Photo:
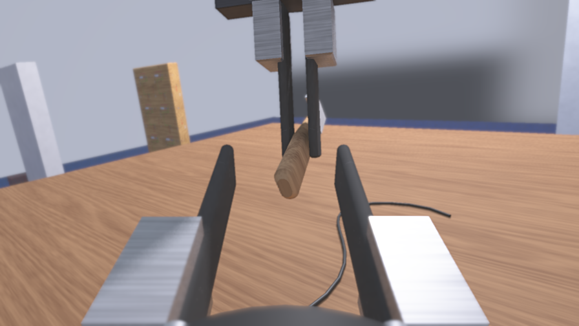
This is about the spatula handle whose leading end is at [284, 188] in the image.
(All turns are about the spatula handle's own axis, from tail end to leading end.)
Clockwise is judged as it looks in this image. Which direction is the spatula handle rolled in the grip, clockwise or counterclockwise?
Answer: counterclockwise

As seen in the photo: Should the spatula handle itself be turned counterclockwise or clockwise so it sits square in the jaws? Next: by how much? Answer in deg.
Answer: clockwise, 15 deg
